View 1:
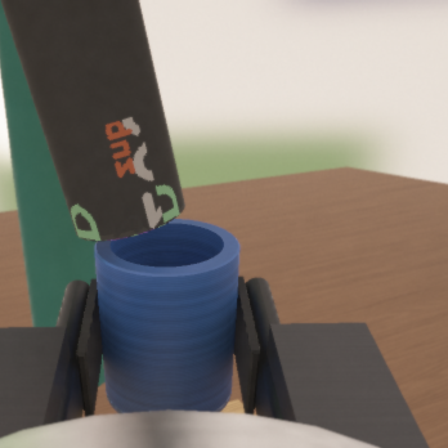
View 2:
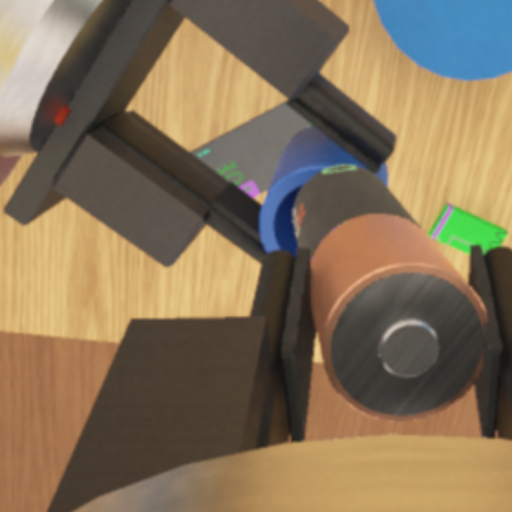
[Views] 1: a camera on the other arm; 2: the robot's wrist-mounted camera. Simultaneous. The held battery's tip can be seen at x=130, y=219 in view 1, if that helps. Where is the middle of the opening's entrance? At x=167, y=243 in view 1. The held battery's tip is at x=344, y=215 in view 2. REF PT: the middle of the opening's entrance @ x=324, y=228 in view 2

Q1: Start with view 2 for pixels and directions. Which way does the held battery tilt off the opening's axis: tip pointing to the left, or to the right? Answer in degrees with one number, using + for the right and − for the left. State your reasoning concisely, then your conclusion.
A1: Tip at x=344, y=215
50 mm back along its center line: x=382, y=293
If it were straight, that would be at x=330, y=342
The difference has a component of 44.3 px to the right
At about 6.8 px/mm, that's 44.3 / 6.8 = 6.5 mm
Its tail end leans asin(6.5 / 50) = 7° that way, so its tip points to the left
Final answer: -7
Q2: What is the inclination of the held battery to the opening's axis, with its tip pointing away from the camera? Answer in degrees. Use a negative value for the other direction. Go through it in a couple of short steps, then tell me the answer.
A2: Tip at x=344, y=215
50 mm back along its center line: x=382, y=293
If it were straight, that would be at x=330, y=342
The difference has a component of 51.7 px nearer to the camera
At about 5.93 px/mm, that's 51.7 / 5.93 = 8.7 mm
Its tail end leans asin(8.7 / 50) = 10° that way, so its tip points further from the camera
Final answer: 10
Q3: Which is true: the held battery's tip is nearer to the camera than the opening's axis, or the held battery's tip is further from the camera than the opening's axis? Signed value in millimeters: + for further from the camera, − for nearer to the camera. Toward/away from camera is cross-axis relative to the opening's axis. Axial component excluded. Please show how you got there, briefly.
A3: View 2: tip at x=344, y=215, opening at x=324, y=228
View 1: tip at x=130, y=219, opening at x=167, y=243
Let g be the gap along the axis, d the offset away from view 2's camera, and s the offset to the right in view 2
s ≈ 3.8 mm
In view 2 it looks -3.4 mm out along the axis: 0.4 g + 0.92 d - 0.03 s = -3.4
In view 1 it looks 4.5 mm out along the axis: 0.92 g + 0.19 d + 0.34 s = 4.5
Solving: g = 4.6 mm, d = -5.6 mm
Final answer: -5.6
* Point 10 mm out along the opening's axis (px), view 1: x=166, y=191
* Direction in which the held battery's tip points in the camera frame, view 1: [0.23, 0.86, 0.45]
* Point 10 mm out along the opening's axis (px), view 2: x=321, y=248
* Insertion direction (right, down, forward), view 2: [-0.02, -0.46, 0.89]
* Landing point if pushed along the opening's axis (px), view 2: x=345, y=207
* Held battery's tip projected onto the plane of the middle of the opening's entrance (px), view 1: x=131, y=242
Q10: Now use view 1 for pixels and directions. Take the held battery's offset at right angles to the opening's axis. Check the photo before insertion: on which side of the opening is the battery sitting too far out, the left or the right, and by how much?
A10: The left, 6.7 mm
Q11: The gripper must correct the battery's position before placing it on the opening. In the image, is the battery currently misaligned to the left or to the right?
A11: To the left
